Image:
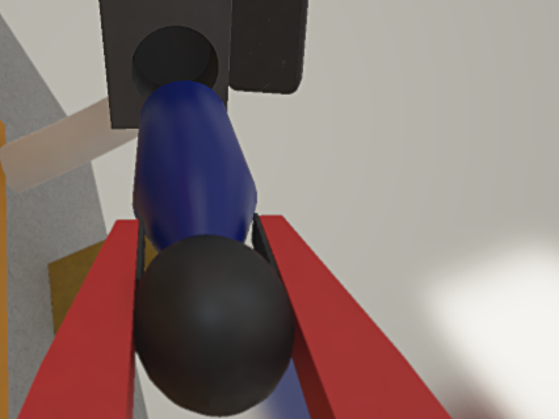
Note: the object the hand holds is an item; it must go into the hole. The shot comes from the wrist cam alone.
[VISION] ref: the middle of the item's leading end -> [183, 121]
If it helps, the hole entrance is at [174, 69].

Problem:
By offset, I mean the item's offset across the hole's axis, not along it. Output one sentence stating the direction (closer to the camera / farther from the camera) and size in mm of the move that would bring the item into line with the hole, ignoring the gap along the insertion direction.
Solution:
Move it 9.0 mm closer to the camera.

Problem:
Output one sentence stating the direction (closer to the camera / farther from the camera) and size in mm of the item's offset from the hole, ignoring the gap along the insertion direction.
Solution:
The item is 9.0 mm farther from the camera.

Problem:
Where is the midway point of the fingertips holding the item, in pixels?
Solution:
[198, 228]

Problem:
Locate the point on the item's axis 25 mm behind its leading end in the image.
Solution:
[188, 163]

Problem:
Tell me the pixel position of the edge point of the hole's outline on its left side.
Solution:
[131, 75]

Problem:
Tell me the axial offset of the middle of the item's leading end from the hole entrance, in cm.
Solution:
2.52

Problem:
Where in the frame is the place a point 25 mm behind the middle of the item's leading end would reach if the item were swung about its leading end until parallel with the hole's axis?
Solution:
[188, 163]

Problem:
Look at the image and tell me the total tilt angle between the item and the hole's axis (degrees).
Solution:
0.0
